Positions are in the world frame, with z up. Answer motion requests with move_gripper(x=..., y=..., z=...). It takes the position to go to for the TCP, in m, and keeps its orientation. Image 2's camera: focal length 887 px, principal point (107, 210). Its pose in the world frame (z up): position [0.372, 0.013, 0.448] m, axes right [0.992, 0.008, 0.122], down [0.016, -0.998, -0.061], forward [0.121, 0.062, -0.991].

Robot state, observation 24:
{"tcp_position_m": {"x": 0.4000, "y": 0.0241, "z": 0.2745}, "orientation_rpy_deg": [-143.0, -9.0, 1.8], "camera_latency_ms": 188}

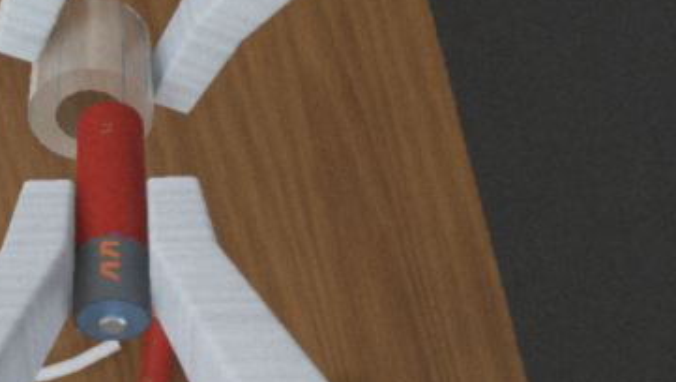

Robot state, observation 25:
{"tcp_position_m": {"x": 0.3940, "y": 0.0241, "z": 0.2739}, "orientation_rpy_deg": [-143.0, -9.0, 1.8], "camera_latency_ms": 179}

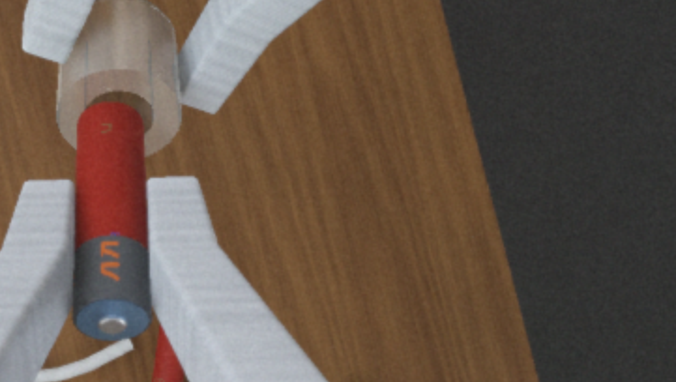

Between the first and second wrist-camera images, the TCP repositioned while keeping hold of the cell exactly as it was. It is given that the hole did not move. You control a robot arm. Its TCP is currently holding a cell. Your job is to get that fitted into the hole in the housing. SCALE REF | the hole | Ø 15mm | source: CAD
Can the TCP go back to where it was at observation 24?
move_gripper(x=0.4000, y=0.0241, z=0.2745)
